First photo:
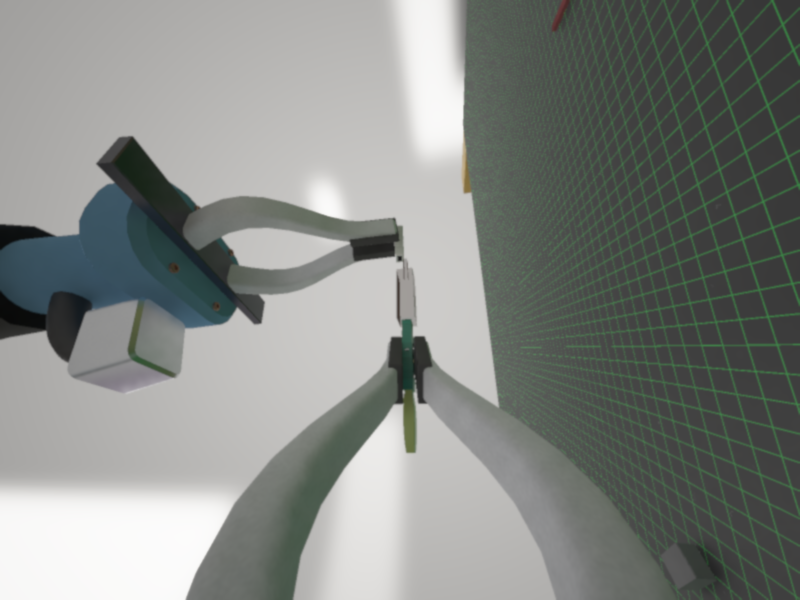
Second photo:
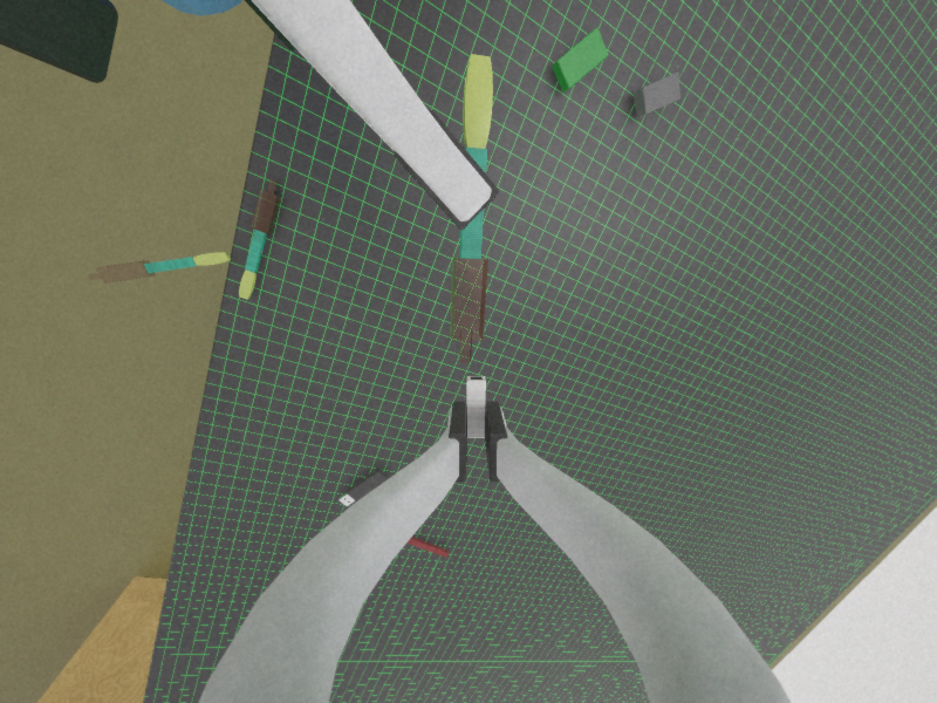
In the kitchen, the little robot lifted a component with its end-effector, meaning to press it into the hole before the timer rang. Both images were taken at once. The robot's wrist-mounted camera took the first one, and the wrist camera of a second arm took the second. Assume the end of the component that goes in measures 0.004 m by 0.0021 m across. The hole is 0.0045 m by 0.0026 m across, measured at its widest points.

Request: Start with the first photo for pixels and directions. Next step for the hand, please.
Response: Swing the component's tail end 3° toward the camera, pivoting on its leading end. Twist it 9° clockwise, as seen from its tail end. Move the component 3.2 mm left and 4.0 mm away from the camera. Then push it straight in.
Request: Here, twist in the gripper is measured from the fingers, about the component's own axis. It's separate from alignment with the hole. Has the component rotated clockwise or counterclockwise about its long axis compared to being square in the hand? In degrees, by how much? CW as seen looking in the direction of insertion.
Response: Unclear from this view: somewhere between 5° clockwise and 29° counterclockwise. A closer look or another angle would help.
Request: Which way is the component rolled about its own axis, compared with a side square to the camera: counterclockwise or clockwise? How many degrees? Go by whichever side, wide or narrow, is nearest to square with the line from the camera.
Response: Unclear from this view: probably between 13° clockwise and 36° counterclockwise. A closer look or another angle would help.
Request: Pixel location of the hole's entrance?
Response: (399, 258)
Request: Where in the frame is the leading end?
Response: (405, 260)
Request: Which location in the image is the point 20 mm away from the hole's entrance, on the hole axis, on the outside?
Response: (400, 287)
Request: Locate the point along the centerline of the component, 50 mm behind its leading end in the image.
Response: (408, 348)
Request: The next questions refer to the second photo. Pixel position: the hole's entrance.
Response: (476, 378)
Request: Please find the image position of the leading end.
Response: (465, 362)
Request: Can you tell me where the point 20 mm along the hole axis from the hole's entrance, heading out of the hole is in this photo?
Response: (476, 325)
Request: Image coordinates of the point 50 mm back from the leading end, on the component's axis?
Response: (472, 216)
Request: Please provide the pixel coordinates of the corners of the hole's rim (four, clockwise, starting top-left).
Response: (470, 376), (482, 376), (482, 379), (470, 379)
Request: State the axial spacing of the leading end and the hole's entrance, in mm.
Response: 5.1 mm
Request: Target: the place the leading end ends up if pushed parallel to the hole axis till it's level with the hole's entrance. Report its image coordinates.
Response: (465, 375)
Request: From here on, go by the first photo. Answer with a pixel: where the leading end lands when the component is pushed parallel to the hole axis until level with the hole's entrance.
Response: (405, 253)
